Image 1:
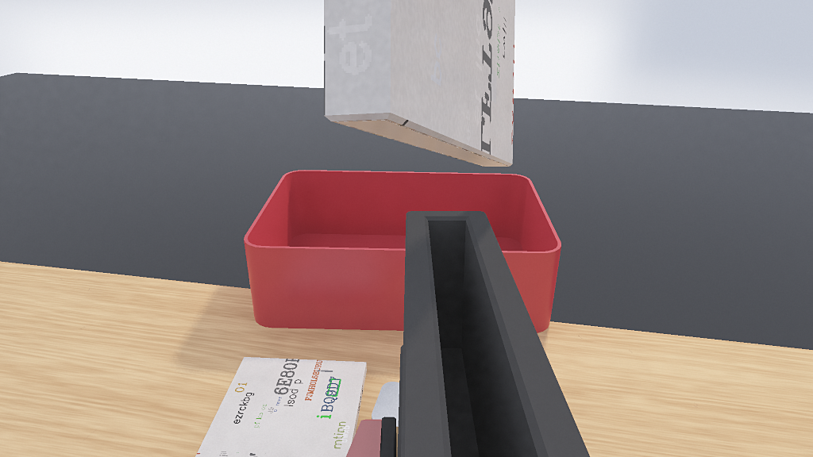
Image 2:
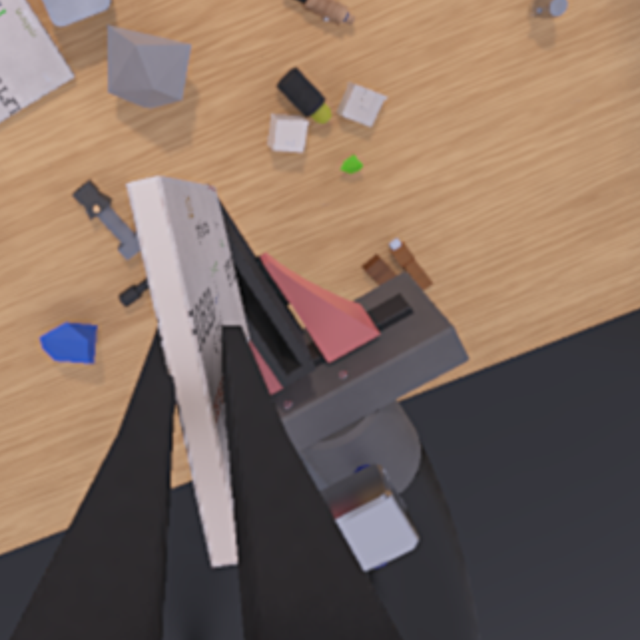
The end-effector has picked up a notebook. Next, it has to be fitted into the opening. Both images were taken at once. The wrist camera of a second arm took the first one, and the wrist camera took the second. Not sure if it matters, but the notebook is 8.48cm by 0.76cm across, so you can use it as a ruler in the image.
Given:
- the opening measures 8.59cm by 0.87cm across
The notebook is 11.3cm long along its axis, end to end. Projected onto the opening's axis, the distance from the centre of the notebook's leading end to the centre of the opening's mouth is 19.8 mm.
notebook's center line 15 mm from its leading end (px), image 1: (456, 66)
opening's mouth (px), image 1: (464, 301)
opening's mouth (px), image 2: (248, 302)
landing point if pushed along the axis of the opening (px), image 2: (226, 270)

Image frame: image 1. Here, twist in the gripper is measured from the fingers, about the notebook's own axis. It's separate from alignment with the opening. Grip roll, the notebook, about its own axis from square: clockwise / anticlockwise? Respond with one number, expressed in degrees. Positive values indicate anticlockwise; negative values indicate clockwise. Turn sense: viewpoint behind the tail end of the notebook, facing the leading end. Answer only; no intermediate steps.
+14
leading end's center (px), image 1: (455, 152)
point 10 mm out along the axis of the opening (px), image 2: (250, 311)

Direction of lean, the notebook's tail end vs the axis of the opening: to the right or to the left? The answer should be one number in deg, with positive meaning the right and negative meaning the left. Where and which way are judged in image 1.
-1

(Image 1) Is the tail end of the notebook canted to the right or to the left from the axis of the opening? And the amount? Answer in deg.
left, 1°
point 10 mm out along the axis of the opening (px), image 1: (466, 241)
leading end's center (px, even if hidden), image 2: (228, 288)

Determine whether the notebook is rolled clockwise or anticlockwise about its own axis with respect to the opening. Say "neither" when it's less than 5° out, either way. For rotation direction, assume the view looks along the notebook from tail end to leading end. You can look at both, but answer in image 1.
clockwise
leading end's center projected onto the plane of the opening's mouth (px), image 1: (452, 256)

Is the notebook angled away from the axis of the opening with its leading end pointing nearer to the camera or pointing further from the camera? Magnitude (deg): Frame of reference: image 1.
nearer, 16°

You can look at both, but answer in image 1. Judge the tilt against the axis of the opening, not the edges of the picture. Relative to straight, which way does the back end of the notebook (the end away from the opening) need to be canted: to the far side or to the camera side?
Camera side
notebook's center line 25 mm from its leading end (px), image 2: (223, 299)
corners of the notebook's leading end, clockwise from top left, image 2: (199, 191), (214, 187), (258, 385), (243, 387)

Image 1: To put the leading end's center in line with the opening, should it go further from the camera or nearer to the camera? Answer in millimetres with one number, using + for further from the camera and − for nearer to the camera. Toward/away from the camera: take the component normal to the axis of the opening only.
-19

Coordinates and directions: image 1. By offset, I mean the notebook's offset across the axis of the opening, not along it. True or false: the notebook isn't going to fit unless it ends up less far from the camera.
True

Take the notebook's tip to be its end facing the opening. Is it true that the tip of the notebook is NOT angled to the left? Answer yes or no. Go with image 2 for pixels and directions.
yes

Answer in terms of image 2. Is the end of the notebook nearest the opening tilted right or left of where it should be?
right
